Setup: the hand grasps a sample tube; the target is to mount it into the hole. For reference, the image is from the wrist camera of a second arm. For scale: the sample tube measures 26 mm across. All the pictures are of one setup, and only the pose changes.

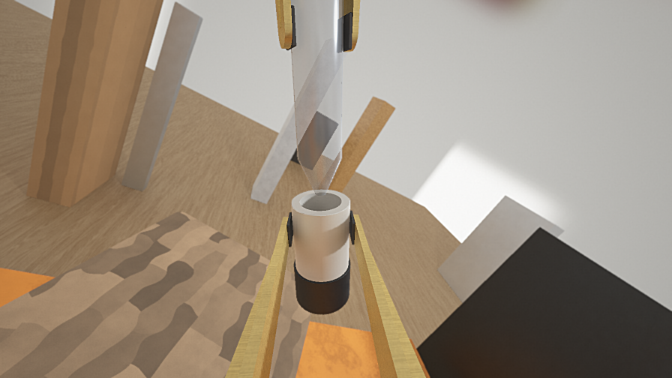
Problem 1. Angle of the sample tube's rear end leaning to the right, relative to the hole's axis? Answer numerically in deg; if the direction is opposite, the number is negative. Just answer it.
0

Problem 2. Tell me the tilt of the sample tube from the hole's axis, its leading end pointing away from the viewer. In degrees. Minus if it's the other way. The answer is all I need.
0

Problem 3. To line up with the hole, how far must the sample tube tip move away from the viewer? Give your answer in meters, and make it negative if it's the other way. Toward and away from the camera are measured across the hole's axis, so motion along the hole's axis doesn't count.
0.000

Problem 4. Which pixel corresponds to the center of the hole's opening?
(320, 200)

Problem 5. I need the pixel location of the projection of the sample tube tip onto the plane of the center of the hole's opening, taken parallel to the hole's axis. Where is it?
(320, 200)

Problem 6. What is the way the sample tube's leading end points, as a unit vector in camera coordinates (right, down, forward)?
[0.00, 0.92, 0.40]

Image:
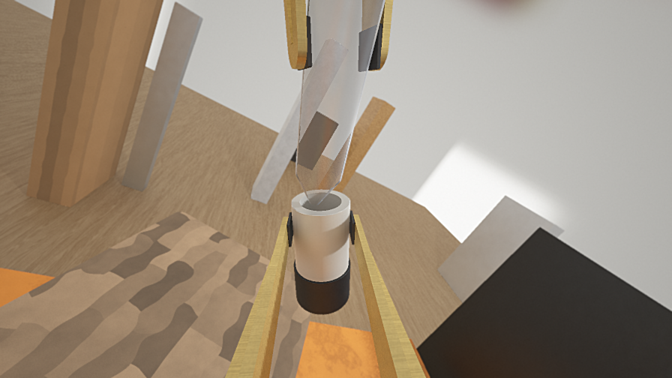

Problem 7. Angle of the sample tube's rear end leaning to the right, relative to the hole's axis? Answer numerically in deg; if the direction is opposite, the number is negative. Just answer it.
8

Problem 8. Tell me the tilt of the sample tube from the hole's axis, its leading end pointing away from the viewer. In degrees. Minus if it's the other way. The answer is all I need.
21

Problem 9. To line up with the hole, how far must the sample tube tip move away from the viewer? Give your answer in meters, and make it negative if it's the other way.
0.003

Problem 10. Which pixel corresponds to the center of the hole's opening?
(320, 200)

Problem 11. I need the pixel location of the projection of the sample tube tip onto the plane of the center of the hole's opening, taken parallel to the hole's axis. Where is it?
(314, 203)

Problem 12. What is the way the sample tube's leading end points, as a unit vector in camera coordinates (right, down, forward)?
[-0.17, 0.72, 0.67]

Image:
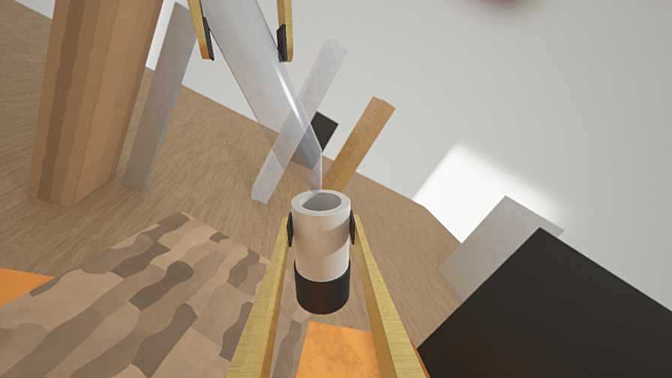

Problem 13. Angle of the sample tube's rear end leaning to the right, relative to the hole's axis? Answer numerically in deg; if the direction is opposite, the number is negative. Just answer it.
-22

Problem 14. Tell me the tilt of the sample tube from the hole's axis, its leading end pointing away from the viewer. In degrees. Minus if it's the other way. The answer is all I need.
2

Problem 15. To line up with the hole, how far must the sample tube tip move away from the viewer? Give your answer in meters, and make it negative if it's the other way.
-0.004

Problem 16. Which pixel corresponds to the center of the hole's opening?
(320, 200)

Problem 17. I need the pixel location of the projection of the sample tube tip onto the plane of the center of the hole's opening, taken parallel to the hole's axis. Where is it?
(317, 198)

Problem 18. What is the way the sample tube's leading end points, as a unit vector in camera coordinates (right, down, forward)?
[0.36, 0.83, 0.43]

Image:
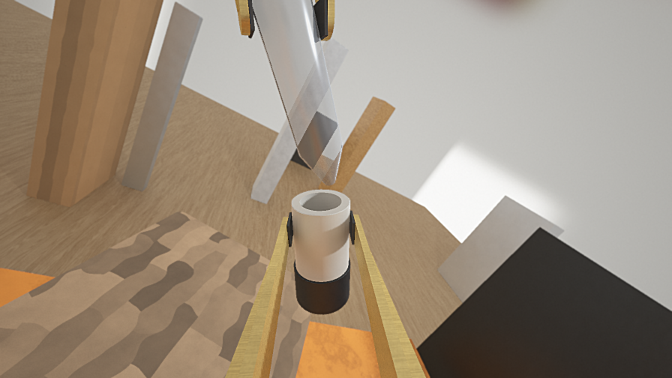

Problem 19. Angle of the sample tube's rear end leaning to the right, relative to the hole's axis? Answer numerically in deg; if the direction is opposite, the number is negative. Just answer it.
-13

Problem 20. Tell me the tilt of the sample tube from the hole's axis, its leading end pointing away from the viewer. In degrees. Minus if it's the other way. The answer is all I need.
9

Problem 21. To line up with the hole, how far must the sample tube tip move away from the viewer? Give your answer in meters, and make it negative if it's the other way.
-0.002

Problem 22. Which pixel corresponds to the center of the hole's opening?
(320, 200)

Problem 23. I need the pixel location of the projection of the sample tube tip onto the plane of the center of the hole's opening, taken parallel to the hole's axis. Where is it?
(330, 199)

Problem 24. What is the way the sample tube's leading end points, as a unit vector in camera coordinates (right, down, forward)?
[0.21, 0.82, 0.53]

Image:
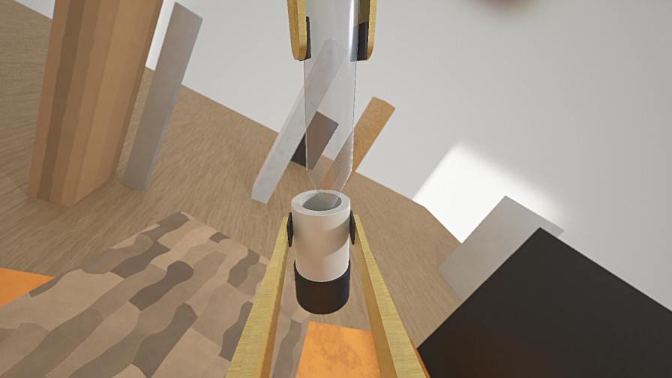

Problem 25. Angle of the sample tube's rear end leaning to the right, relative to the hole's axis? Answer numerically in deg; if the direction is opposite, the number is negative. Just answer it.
1

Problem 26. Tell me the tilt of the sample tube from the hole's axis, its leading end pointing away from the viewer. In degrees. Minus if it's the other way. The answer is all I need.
-1

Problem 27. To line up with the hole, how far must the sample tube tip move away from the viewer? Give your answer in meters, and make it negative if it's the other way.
0.007

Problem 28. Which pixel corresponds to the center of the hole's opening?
(320, 200)

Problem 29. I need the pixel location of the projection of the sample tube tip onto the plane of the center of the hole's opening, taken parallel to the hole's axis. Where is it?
(328, 205)

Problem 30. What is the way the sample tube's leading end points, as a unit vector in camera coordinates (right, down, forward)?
[-0.02, 0.92, 0.39]

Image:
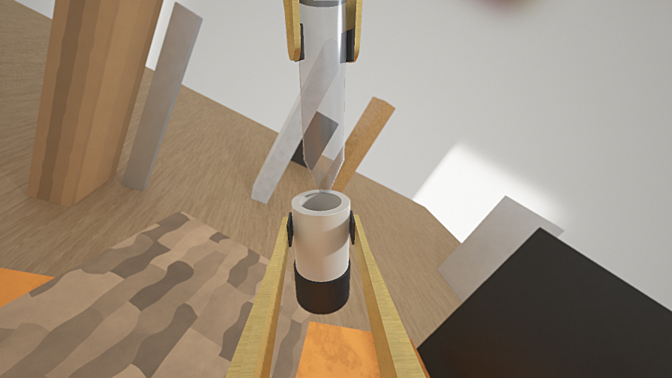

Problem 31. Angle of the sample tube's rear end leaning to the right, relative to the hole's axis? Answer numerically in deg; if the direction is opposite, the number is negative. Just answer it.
0

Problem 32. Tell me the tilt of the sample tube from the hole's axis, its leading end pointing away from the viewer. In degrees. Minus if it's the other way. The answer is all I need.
0

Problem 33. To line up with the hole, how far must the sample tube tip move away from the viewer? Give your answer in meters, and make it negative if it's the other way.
-0.012

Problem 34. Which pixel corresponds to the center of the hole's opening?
(320, 200)

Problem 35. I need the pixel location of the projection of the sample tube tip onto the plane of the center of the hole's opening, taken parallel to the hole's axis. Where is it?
(324, 193)

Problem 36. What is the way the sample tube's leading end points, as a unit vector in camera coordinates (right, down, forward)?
[0.00, 0.92, 0.40]
